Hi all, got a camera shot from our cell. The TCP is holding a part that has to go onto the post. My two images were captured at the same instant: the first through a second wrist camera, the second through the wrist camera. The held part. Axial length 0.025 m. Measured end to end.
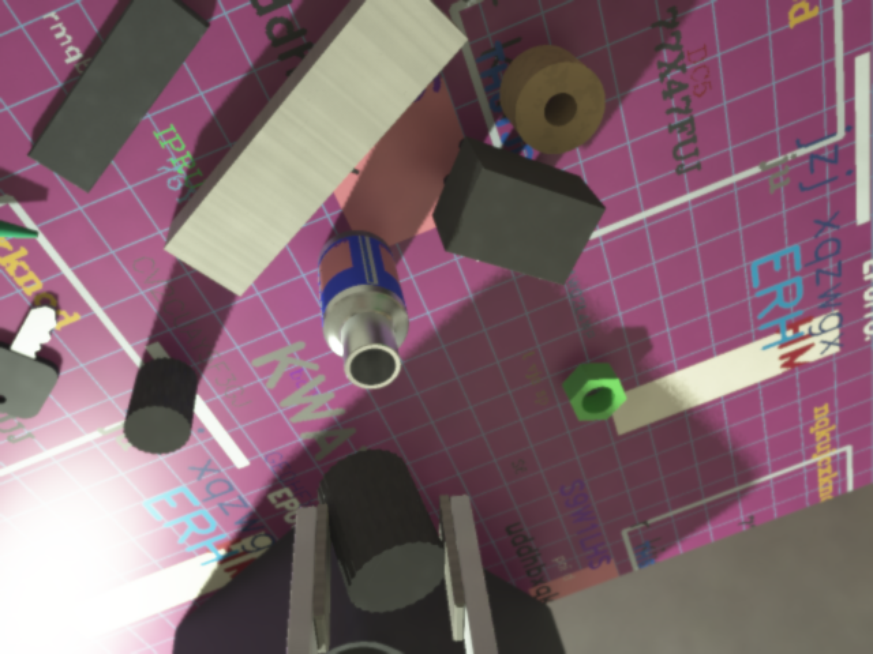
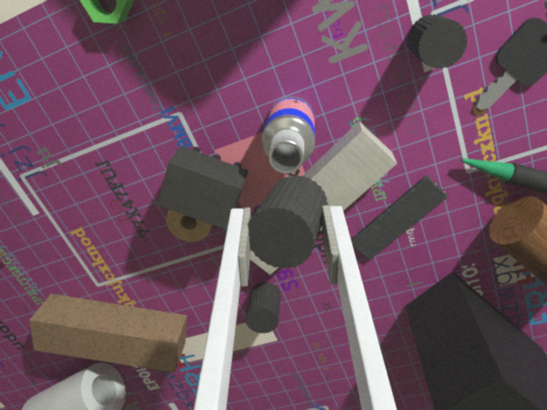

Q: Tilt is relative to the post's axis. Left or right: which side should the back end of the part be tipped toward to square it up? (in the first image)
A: Left
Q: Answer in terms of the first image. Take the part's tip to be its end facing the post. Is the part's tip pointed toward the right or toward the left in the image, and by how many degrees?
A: Toward the left, 11°
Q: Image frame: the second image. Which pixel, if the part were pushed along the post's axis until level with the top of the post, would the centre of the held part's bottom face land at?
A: (300, 157)
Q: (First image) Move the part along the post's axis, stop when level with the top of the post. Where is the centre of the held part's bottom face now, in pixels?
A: (349, 369)
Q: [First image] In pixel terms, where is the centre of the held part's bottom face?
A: (363, 483)
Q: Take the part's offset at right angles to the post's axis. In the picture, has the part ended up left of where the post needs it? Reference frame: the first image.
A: Yes
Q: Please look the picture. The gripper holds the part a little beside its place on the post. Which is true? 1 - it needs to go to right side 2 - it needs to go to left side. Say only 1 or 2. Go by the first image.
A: 1
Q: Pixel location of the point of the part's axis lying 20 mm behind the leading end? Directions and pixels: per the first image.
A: (391, 557)
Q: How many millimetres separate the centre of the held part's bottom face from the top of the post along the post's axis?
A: 40.6 mm
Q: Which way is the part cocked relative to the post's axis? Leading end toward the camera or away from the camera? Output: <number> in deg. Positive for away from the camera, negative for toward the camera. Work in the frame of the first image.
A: -3
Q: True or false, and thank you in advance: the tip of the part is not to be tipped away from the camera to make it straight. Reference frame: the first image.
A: False
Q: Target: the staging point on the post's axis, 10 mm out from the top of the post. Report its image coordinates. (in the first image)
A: (377, 391)
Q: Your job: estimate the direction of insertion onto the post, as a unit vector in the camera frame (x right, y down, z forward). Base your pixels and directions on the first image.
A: [-0.17, -0.56, 0.81]
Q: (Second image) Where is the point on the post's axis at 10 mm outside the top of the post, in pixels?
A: (284, 167)
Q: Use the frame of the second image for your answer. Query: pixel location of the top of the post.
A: (286, 157)
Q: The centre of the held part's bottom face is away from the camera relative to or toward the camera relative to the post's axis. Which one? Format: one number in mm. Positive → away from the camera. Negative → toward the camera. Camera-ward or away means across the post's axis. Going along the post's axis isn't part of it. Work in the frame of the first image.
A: -0.5
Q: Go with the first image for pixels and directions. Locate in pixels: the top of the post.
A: (373, 367)
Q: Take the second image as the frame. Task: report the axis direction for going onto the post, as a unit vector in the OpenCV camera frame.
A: [0.08, -0.46, 0.88]
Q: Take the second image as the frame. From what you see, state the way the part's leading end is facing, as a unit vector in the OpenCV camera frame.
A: [0.26, -0.42, 0.87]
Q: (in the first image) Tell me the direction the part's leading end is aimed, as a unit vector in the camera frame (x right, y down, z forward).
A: [-0.35, -0.56, 0.75]
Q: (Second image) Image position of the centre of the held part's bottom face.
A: (298, 202)
